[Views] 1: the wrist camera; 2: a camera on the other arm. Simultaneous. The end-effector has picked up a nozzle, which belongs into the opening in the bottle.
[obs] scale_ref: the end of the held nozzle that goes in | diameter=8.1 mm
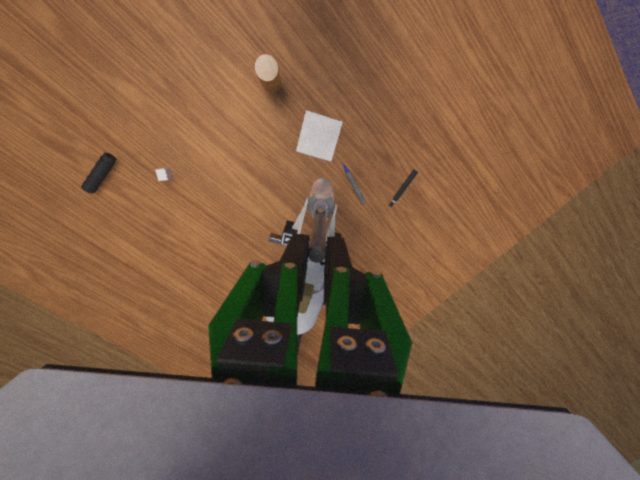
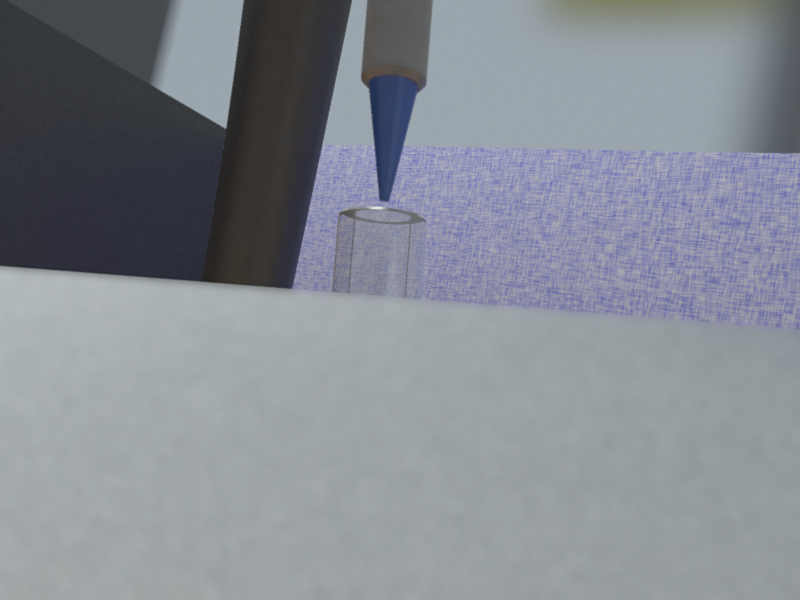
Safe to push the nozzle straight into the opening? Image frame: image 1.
Yes. It's lined up and straight, so push it straight in.
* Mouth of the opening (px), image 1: (320,212)
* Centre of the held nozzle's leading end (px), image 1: (320,213)
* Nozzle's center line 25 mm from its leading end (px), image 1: (319,221)
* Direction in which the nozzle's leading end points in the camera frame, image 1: [0.03, -0.36, 0.93]
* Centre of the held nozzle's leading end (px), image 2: (384,200)
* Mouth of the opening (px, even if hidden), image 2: (383,216)
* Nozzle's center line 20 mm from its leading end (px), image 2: (393,79)
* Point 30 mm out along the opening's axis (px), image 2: (397,35)
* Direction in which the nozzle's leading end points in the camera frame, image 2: [-0.08, 1.00, -0.03]
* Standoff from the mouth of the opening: 2.6 mm
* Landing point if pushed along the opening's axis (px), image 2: (383,216)
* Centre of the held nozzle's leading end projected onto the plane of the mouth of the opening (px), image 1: (320,212)
